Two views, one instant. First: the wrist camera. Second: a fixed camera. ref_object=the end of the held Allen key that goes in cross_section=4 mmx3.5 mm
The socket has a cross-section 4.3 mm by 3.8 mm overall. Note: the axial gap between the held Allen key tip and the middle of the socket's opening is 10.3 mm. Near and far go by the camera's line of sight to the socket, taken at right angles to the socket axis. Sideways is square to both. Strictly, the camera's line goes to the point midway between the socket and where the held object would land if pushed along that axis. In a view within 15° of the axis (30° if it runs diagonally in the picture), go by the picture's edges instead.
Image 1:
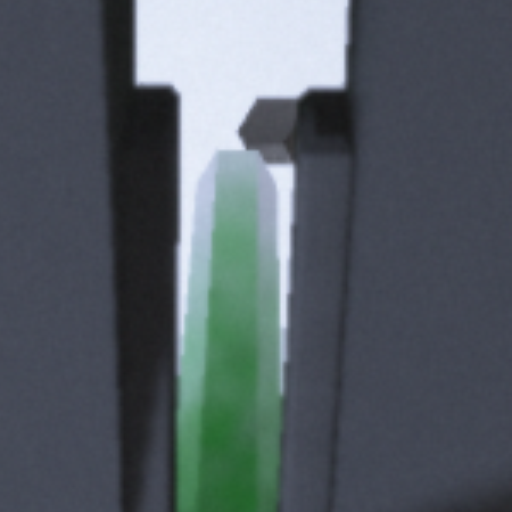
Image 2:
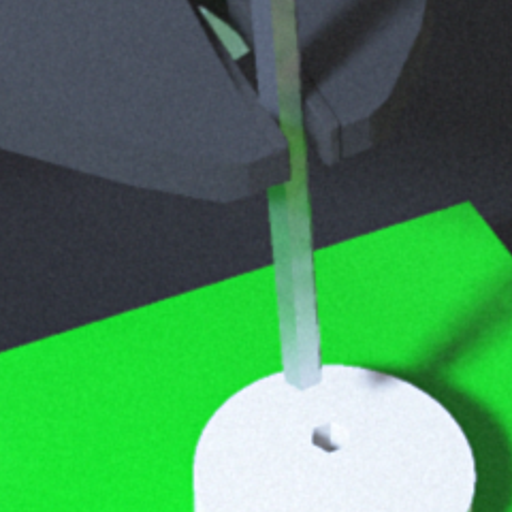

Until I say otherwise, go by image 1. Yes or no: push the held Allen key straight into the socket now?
No. Swing the held Allen key's rear end 6.8° to the right, pivoting on its leading end. Move the held Allen key 2.8 mm to the right and 1.4 mm further from the camera. Then push it straight in.
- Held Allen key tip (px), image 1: (236, 182)
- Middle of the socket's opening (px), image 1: (275, 131)
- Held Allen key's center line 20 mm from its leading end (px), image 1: (231, 356)
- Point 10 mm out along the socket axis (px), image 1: (298, 183)
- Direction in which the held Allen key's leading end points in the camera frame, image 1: [0.03, -0.58, 0.81]
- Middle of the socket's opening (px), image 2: (330, 437)
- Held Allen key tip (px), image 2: (303, 376)
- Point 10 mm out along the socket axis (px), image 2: (332, 369)
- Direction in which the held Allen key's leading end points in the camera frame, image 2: [0.09, 0.65, 0.75]
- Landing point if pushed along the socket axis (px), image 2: (301, 445)
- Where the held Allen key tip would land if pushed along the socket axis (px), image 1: (219, 128)
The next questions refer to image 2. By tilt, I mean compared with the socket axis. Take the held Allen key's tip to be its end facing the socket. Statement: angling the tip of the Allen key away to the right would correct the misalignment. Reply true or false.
false
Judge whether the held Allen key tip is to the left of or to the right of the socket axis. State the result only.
Left
